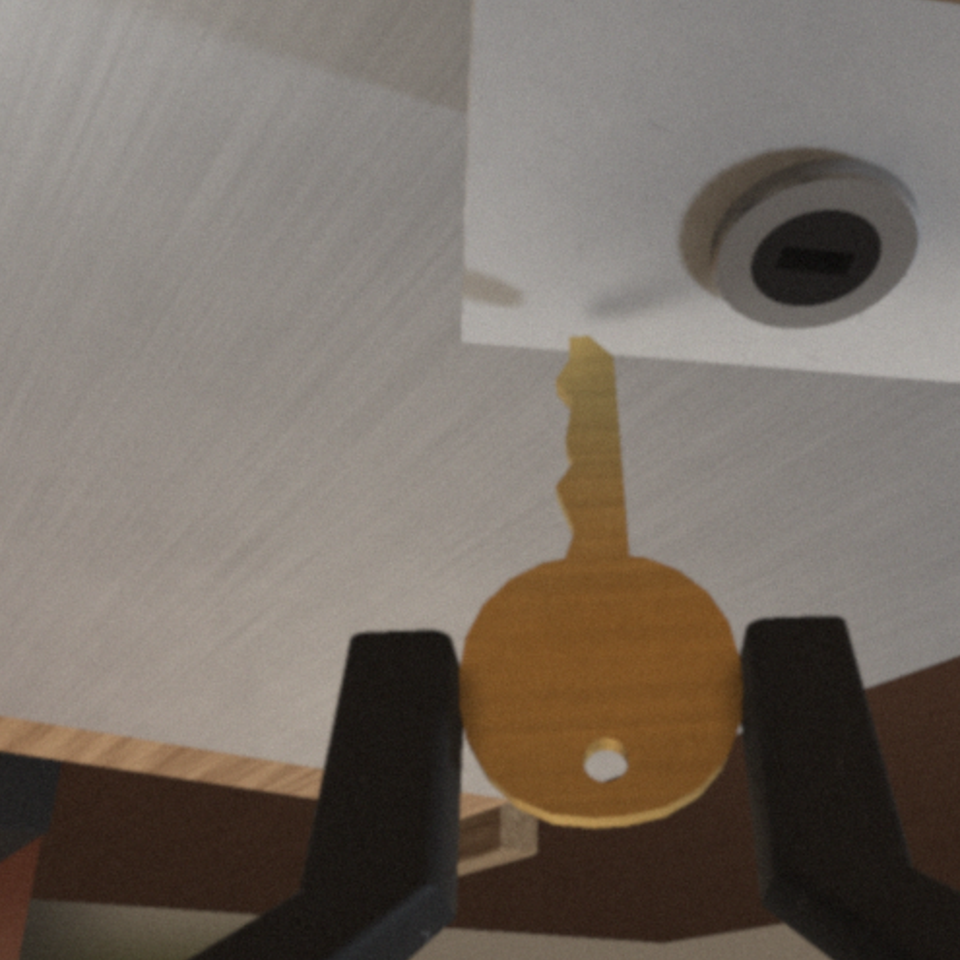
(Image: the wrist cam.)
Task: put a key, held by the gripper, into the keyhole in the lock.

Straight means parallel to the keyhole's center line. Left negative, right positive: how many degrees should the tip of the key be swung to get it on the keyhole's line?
2°

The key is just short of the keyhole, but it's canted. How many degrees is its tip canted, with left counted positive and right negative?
+2°

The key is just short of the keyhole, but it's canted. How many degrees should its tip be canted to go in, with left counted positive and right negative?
-2°

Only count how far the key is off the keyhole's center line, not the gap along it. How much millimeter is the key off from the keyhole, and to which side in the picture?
25 mm to the left

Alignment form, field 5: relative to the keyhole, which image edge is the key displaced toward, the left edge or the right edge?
Left edge

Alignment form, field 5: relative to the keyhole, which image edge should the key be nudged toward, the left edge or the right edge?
Right edge

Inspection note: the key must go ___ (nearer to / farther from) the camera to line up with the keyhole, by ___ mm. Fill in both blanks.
Nearer to, 6 mm

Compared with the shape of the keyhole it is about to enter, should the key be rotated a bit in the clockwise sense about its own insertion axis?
Yes
